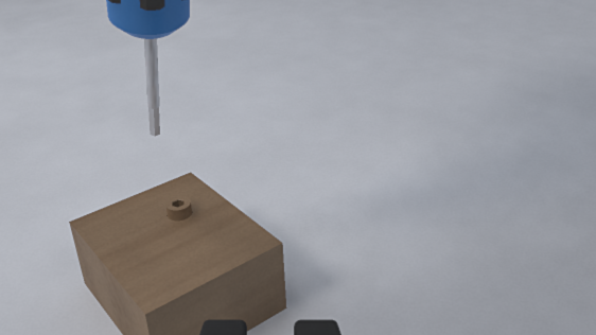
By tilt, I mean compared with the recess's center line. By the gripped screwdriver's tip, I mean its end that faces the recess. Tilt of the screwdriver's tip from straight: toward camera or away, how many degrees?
Away, 14°
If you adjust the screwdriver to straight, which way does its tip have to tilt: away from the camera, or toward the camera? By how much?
Toward the camera, 14 degrees
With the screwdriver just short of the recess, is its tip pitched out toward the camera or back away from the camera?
Back away from the camera
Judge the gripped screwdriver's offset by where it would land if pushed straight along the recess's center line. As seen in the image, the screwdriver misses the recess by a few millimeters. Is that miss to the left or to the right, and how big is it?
To the left, 3 mm
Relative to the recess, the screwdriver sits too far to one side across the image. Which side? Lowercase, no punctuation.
left
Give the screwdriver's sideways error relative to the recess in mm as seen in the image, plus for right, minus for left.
-3 mm
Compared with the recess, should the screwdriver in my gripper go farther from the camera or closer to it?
It should go farther from the camera.
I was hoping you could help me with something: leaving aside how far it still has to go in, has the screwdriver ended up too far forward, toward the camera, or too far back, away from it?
forward
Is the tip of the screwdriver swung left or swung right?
It's swung left.
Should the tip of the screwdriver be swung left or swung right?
It should be swung right.
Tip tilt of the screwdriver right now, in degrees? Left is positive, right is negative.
+5°
